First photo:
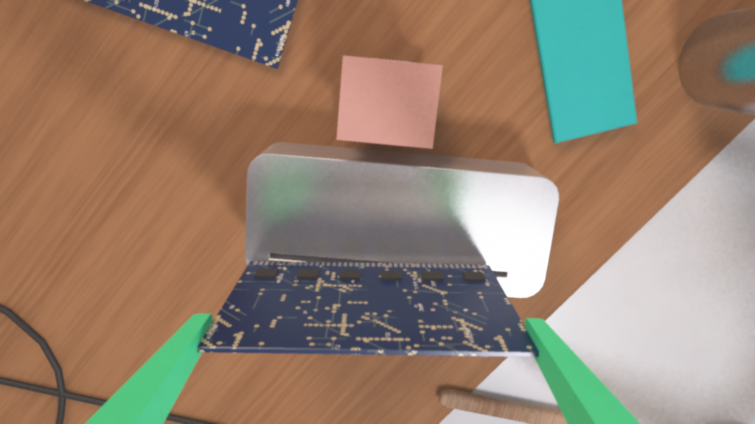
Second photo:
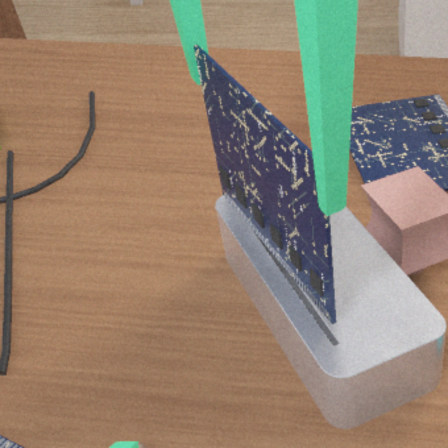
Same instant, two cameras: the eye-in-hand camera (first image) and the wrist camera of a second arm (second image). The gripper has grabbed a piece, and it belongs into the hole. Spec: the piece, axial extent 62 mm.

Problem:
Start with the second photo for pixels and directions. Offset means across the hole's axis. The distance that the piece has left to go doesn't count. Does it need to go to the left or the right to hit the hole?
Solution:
right

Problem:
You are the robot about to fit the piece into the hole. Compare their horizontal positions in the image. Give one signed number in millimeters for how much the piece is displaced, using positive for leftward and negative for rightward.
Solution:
+2 mm

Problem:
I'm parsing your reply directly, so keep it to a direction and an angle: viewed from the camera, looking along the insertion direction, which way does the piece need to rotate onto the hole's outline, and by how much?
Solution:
clockwise 4°

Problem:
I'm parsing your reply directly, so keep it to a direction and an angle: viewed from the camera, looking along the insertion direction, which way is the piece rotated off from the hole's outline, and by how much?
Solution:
counterclockwise 4°

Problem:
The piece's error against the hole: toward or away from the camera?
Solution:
Away
